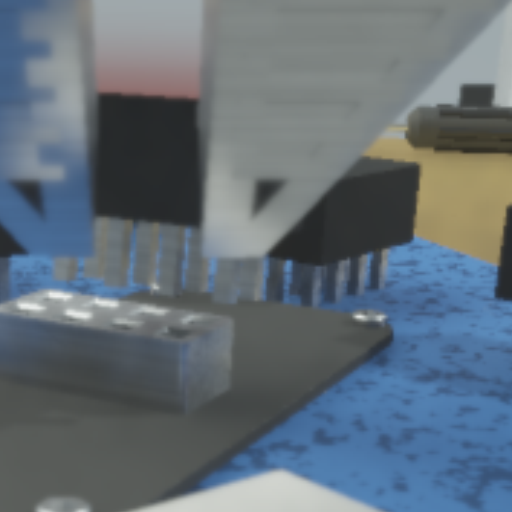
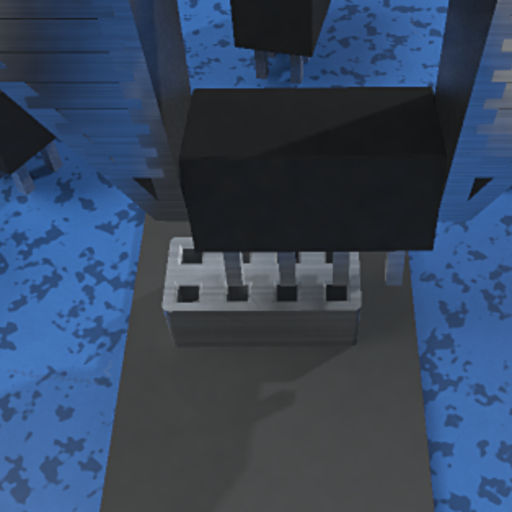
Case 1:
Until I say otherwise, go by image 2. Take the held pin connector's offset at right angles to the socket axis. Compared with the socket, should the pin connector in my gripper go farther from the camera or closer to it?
It should go farther from the camera.
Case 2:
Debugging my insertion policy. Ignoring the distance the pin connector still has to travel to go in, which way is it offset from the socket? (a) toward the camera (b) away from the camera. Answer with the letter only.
a
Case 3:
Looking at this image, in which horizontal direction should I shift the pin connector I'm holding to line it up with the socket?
To the left.
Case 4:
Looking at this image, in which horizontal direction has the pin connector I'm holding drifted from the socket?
To the right.
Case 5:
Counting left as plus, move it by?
8.3 mm
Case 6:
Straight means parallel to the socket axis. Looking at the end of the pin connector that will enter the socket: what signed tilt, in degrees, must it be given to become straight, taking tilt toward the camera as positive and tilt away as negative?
-8°
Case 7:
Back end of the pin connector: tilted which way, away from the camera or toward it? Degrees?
Away from the camera, 8°
